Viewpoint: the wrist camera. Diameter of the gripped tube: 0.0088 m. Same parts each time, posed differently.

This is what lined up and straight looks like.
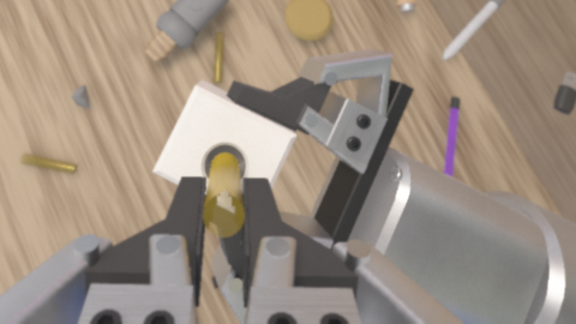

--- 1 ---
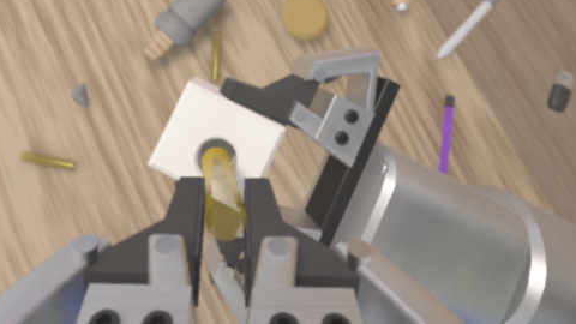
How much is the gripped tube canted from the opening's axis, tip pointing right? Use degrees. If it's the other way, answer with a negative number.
-4
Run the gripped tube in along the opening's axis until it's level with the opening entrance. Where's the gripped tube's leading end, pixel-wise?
(216, 157)
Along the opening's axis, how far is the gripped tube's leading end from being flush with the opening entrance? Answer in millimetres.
Hard to tell when looking along the axis: roughly 0 to 11 mm. A side view would help.

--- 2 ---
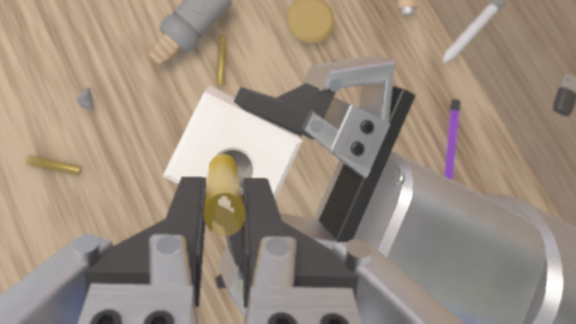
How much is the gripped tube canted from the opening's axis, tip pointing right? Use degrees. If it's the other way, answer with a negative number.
-1
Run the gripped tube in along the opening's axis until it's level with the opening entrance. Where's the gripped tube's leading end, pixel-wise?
(222, 164)
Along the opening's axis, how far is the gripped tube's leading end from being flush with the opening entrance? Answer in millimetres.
Hard to tell when looking along the axis: roughly 0 to 10 mm. A side view would help.

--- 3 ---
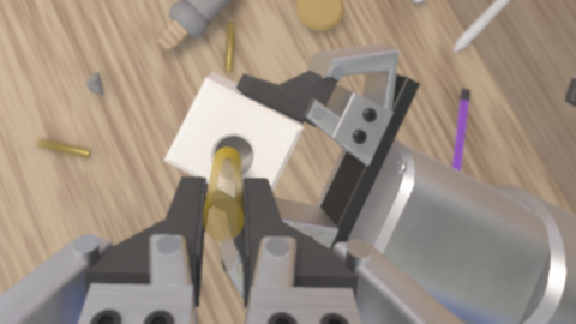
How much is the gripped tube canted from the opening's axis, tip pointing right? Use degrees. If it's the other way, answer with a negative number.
0
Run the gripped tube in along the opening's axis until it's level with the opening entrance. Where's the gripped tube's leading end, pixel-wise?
(227, 156)
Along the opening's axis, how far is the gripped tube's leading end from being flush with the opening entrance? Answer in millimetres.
Hard to tell when looking along the axis: roughly 0 to 11 mm. A side view would help.

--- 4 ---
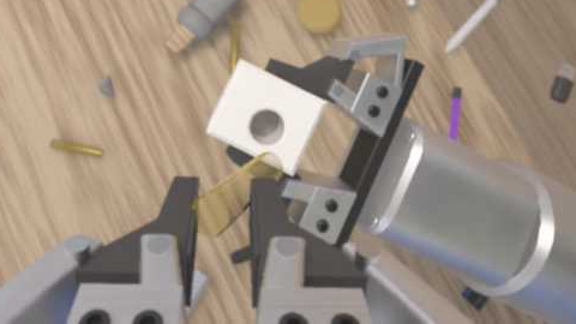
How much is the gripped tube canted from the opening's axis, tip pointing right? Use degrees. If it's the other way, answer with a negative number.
21
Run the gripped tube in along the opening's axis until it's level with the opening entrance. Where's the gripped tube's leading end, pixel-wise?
(262, 148)
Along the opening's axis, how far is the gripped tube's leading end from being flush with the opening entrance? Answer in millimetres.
Hard to tell when looking along the axis: roughly 16 to 35 mm. A side view would help.

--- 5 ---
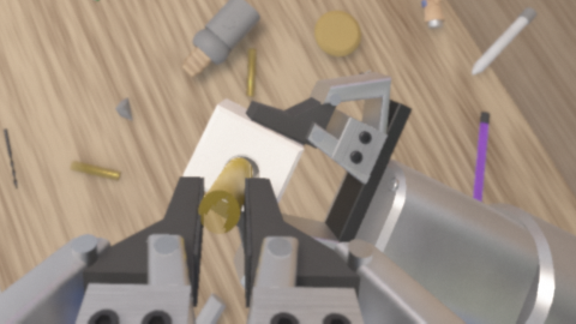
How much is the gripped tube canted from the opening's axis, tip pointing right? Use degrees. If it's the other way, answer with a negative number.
2
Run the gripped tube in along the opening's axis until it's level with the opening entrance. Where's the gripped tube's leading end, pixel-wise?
(243, 155)
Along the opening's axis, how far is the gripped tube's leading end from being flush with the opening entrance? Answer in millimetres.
Hard to tell when looking along the axis: roughly 14 to 34 mm. A side view would help.

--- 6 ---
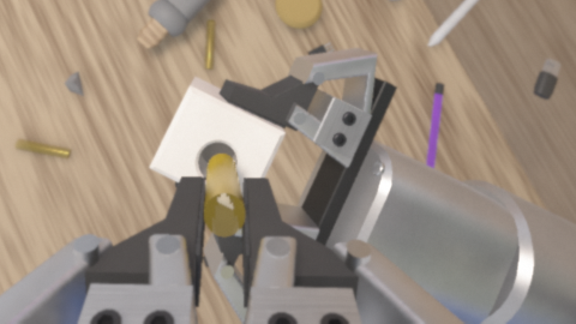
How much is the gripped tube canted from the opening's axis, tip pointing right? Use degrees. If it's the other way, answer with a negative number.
0
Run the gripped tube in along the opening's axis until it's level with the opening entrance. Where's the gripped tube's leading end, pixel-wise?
(221, 160)
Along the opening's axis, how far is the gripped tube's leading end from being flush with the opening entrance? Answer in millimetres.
Hard to tell when looking along the axis: roughly 0 to 14 mm. A side view would help.

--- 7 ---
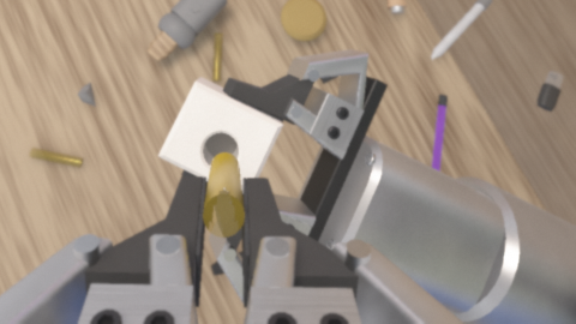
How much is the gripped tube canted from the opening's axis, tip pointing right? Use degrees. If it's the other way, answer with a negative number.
0
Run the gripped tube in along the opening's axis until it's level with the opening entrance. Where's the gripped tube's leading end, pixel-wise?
(225, 152)
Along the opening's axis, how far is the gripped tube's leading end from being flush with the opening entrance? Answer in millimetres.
Hard to tell when looking along the axis: roughly 10 to 29 mm. A side view would help.
